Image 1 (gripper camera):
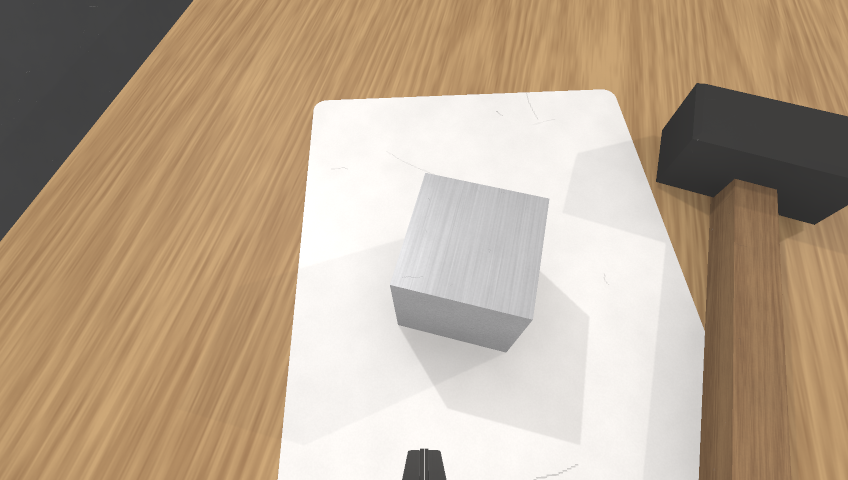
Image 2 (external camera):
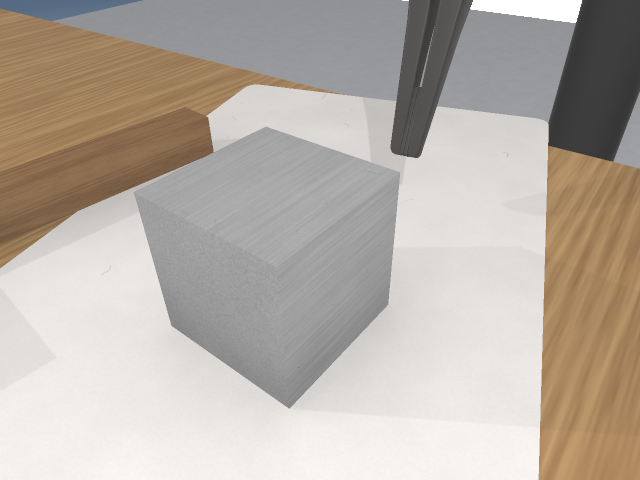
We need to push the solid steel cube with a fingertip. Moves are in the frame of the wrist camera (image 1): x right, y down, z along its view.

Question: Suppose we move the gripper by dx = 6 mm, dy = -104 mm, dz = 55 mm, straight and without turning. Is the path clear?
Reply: No

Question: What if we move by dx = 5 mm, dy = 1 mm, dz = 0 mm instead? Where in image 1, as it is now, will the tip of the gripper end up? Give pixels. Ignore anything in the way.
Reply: (436, 461)
